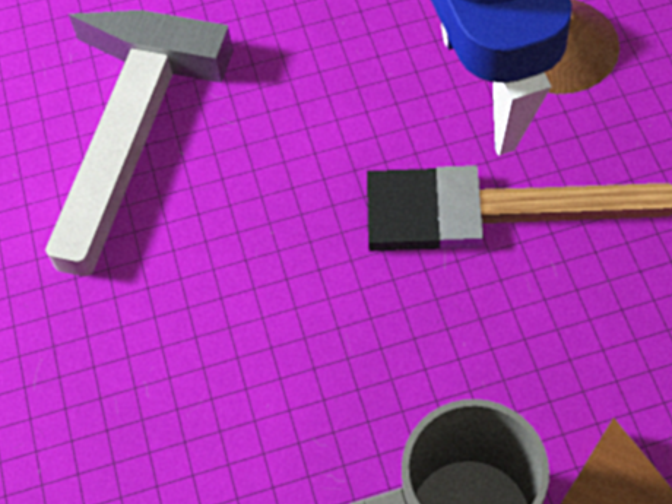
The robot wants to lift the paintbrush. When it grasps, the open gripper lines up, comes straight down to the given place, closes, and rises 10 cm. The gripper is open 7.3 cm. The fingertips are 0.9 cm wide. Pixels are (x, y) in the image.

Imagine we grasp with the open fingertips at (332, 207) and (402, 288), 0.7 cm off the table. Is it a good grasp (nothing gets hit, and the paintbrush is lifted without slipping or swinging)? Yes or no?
No
